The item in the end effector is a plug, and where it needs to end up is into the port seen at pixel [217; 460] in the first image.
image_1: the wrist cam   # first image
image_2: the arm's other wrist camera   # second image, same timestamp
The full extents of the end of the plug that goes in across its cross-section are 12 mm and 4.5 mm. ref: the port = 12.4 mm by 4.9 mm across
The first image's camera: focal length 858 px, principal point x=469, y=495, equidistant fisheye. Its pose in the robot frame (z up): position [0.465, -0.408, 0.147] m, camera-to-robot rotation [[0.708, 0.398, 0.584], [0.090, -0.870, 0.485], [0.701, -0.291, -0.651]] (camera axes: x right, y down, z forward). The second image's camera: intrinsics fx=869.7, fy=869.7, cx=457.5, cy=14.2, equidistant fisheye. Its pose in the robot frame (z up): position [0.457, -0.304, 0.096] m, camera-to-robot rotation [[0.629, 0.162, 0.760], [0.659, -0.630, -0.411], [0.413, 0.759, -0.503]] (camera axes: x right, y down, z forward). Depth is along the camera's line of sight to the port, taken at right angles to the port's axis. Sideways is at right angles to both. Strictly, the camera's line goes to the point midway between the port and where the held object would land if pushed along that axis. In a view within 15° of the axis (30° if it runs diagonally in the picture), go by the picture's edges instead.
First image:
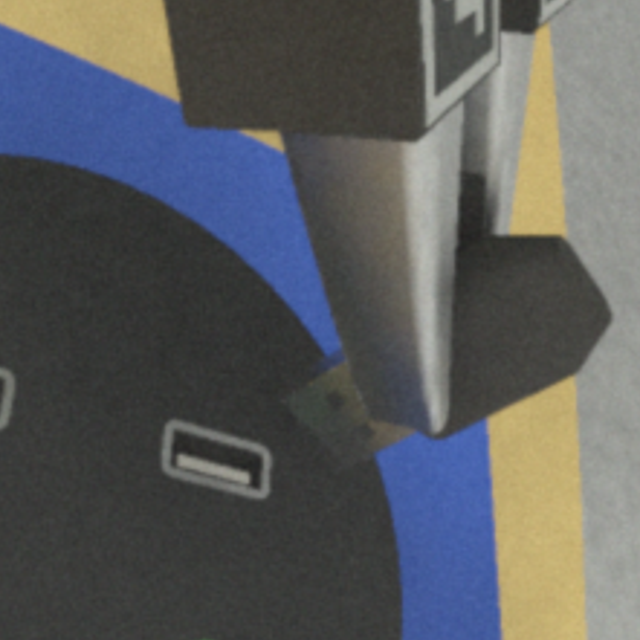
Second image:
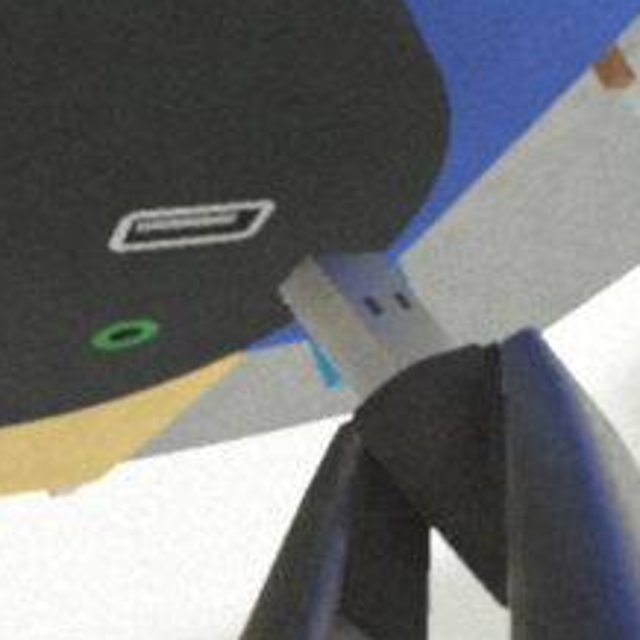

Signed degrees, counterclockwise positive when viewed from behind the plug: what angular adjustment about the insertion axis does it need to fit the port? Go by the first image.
+25.4

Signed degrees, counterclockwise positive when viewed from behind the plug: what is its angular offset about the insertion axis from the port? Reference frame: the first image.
-25.4

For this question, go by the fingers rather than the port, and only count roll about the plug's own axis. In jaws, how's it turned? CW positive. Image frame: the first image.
-5.3°

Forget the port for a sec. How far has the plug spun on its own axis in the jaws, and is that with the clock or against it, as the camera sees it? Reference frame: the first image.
5.3 degrees against the clock

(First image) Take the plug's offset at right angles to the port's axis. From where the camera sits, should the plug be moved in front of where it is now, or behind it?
in front

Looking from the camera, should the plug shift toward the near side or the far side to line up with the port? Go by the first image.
Near side

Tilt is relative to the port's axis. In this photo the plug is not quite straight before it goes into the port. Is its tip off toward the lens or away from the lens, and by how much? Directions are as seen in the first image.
Toward the lens, 14.2°

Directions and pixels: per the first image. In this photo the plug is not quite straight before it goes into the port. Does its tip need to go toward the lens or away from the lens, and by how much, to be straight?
Away from the lens, 14.2°
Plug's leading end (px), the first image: x=318, y=424
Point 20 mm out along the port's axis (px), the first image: x=315, y=395
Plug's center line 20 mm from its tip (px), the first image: x=455, y=348
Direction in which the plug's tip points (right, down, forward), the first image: [-0.82, 0.37, 0.45]
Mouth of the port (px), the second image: x=192, y=225
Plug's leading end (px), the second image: x=330, y=268
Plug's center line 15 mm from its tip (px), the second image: x=440, y=407
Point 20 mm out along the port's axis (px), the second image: x=270, y=443
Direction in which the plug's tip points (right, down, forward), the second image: [-0.62, -0.65, 0.43]
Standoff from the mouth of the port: 7.6 mm
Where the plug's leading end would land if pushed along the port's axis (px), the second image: x=300, y=193
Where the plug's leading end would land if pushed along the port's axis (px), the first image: x=282, y=446
